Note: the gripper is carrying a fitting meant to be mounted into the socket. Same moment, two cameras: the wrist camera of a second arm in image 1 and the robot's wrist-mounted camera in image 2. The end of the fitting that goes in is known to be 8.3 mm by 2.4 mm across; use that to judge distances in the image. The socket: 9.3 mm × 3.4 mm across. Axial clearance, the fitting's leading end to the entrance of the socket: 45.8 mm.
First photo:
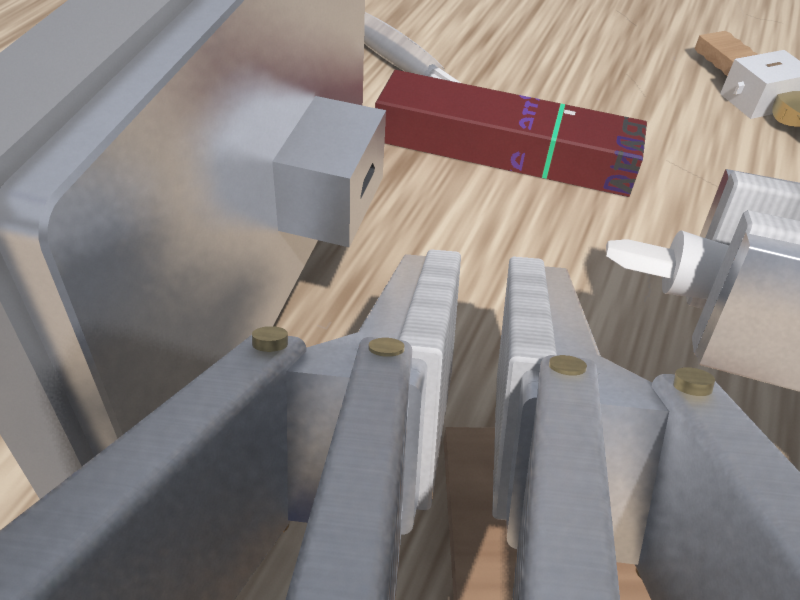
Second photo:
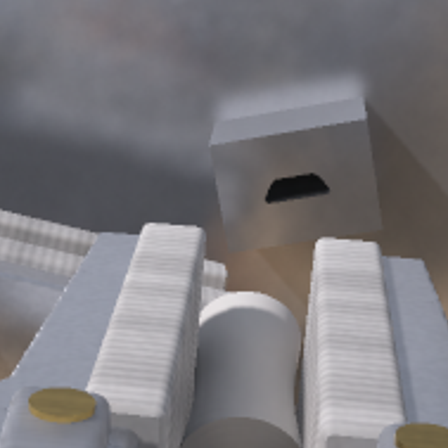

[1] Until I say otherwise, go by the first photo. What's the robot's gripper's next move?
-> Turn the fitting 14 degrees counterclockwise, as seen from its back end. Shift the fitting 2.9 mm up in the image and 4.4 mm away from the camera. Then slide it straight in.
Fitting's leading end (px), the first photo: (607, 247)
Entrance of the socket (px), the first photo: (367, 178)
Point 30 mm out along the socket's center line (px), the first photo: (523, 212)
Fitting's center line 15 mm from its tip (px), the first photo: (692, 266)
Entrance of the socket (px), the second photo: (296, 187)
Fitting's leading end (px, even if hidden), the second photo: (247, 301)
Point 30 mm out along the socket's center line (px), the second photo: (294, 254)
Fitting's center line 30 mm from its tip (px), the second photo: (242, 419)
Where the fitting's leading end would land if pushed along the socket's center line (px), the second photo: (259, 189)
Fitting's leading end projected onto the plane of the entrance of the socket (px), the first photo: (359, 192)
